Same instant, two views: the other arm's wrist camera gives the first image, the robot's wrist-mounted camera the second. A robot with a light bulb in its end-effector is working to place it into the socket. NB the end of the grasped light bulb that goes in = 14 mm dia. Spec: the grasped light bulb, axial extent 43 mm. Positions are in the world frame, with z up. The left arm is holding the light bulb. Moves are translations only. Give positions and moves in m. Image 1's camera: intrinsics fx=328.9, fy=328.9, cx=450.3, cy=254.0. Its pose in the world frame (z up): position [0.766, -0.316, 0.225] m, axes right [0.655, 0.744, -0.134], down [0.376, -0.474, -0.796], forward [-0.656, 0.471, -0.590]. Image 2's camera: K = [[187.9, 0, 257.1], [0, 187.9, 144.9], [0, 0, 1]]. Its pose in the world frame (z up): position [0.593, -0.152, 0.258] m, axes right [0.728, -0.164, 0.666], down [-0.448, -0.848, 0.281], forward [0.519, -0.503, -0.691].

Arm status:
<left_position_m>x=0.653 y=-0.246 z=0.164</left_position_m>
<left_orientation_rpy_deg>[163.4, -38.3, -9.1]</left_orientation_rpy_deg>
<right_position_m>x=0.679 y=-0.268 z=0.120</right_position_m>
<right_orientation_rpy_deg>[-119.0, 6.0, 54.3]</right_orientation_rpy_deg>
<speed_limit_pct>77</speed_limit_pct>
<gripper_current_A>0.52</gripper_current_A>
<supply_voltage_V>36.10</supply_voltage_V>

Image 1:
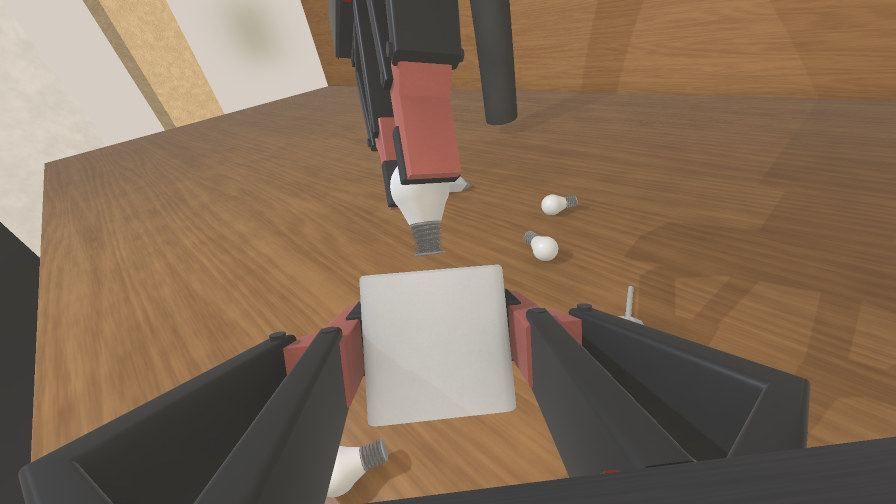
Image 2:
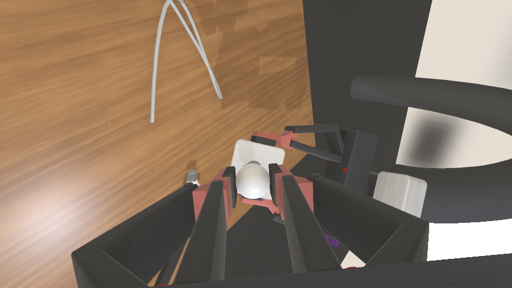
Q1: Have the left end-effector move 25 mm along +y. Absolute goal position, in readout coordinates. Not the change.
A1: x=0.653 y=-0.221 z=0.164
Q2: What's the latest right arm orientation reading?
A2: [-119.0, 6.0, 54.3]
